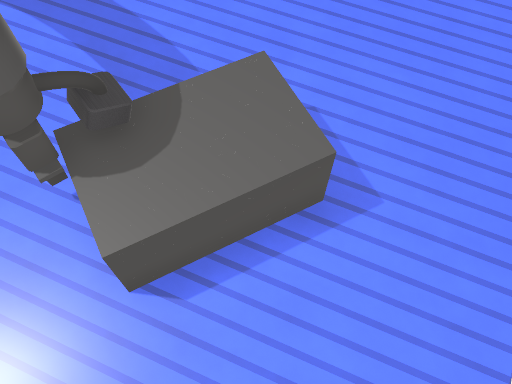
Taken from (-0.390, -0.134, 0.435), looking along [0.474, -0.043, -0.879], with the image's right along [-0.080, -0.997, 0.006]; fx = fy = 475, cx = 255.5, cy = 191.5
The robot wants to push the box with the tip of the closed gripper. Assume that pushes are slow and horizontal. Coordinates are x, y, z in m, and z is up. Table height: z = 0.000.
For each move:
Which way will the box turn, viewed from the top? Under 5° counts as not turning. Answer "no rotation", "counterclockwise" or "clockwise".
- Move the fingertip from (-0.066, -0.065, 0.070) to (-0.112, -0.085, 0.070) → no rotation
